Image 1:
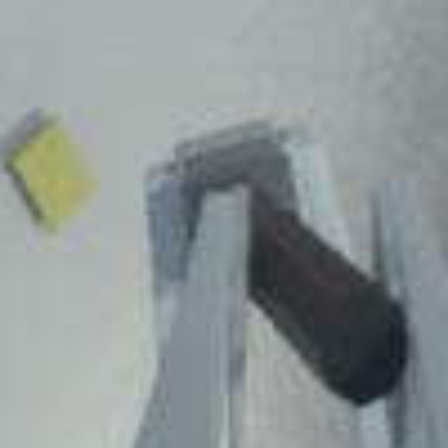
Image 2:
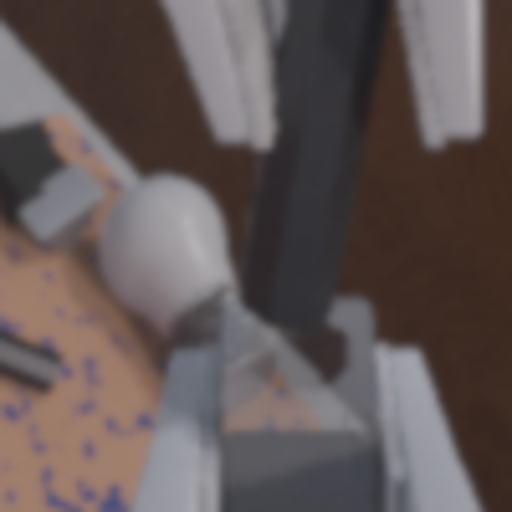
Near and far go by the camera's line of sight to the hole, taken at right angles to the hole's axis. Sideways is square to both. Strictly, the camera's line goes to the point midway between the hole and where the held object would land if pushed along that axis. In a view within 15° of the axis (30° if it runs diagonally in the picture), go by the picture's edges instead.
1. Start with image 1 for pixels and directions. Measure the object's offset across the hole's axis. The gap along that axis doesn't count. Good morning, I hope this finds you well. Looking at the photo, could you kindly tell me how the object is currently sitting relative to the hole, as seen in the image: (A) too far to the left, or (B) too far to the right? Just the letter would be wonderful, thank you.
A

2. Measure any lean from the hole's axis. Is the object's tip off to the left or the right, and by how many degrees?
The left, 9°

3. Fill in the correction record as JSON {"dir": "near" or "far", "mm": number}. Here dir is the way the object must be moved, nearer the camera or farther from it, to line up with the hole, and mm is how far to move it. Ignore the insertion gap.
{"dir": "far", "mm": 3}

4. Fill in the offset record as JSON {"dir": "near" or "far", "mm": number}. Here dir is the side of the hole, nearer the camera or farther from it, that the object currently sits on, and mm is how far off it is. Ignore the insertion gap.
{"dir": "near", "mm": 3}
